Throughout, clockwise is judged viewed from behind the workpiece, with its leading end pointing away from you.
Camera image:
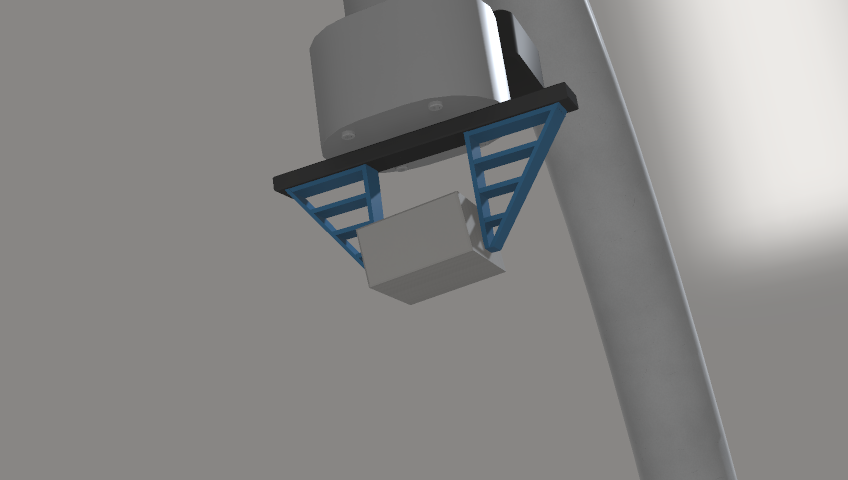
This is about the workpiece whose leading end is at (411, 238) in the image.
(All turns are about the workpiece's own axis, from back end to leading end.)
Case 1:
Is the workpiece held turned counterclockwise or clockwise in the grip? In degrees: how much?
Clockwise, 6°
